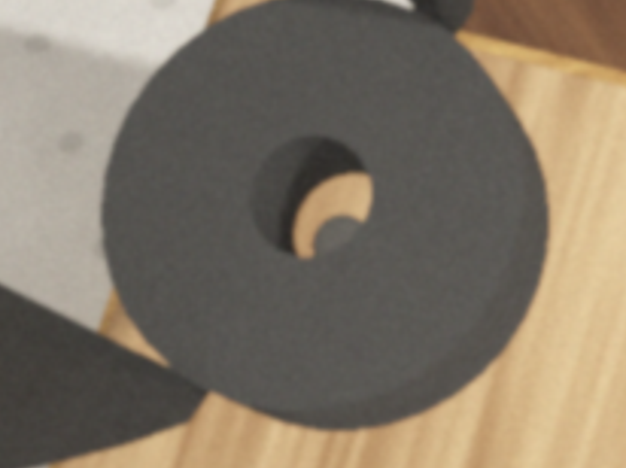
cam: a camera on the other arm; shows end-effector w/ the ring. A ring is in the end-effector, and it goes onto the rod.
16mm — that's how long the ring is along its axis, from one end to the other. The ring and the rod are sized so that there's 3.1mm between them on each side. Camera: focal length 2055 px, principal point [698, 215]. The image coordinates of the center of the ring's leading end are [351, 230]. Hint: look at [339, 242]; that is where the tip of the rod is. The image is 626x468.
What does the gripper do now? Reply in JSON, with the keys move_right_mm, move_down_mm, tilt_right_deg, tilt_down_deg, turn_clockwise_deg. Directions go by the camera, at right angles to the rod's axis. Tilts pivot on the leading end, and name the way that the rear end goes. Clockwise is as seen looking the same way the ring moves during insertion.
{"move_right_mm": -1.6, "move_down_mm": 1.0, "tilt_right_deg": 0, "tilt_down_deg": 0, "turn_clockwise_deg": 0}
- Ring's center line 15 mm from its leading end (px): [312, 198]
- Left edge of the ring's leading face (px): [156, 235]
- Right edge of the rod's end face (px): [364, 241]
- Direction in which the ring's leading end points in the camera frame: [0.11, 0.23, 0.97]
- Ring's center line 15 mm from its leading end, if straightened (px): [312, 198]
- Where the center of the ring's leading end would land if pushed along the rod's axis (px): [354, 232]
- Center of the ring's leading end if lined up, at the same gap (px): [337, 239]
